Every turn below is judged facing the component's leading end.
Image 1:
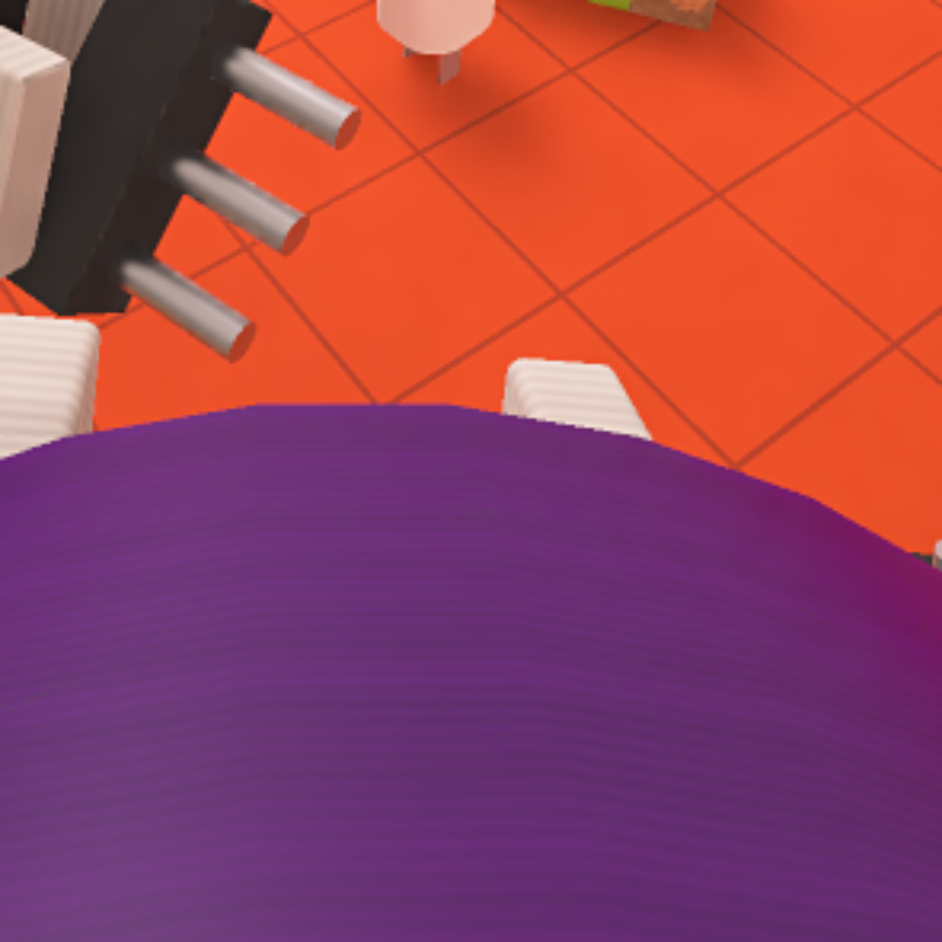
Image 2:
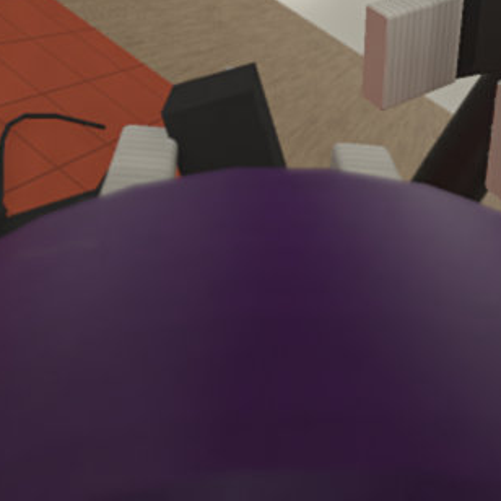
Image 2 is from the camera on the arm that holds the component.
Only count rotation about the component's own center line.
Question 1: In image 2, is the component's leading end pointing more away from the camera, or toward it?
Away
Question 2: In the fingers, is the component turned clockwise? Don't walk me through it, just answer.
Yes
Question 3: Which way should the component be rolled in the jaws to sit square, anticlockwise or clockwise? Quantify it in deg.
Anticlockwise, 22 degrees
